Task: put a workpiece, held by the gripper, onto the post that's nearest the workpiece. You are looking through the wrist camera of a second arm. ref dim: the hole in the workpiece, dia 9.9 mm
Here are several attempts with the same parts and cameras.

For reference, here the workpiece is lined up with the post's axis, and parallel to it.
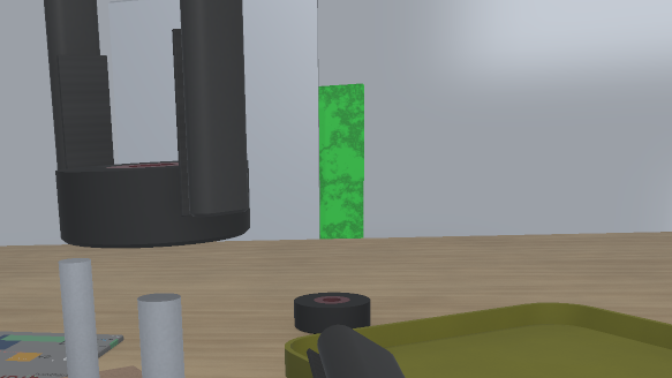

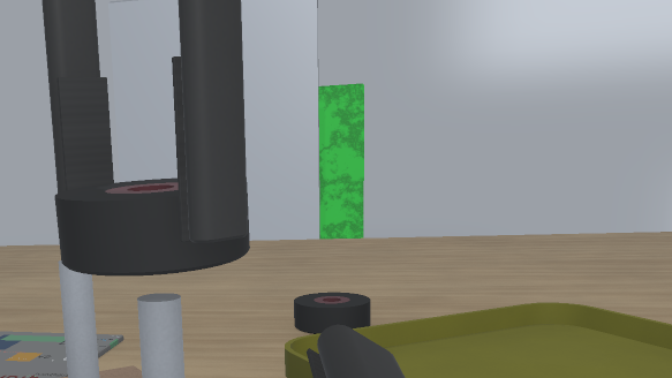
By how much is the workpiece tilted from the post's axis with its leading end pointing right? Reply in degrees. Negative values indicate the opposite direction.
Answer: 1
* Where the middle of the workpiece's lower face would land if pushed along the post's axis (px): (158, 297)

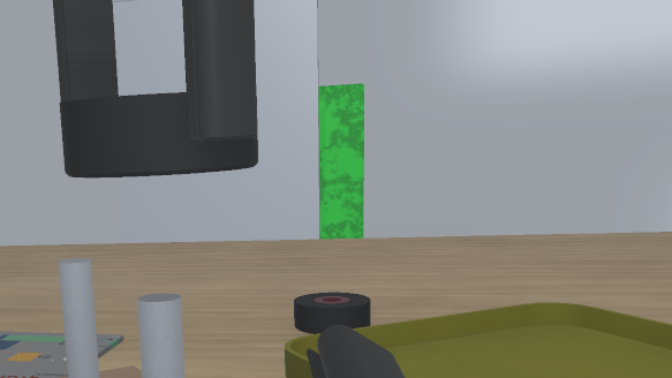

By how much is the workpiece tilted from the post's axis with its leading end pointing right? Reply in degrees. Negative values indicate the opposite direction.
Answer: 0
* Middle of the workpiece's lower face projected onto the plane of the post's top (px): (168, 297)

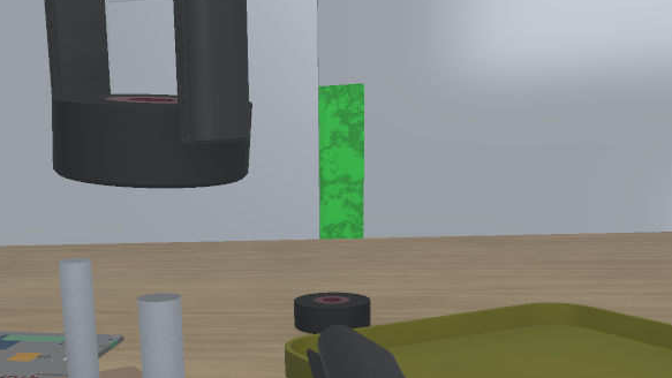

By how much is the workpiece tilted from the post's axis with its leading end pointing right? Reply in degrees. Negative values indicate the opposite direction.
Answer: -4
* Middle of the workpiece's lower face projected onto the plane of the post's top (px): (157, 299)

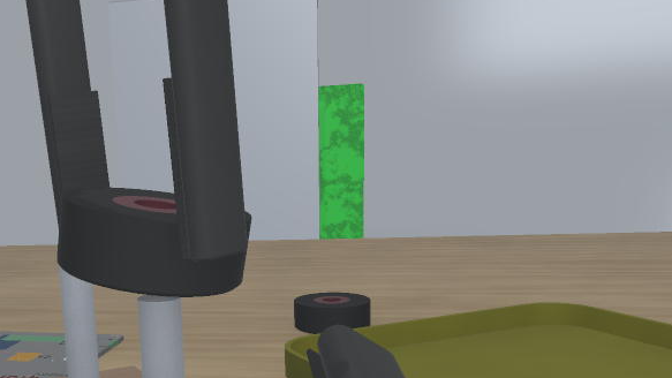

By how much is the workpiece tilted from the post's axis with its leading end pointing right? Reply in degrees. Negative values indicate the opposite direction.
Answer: -10
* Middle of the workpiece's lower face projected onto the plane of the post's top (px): (151, 296)
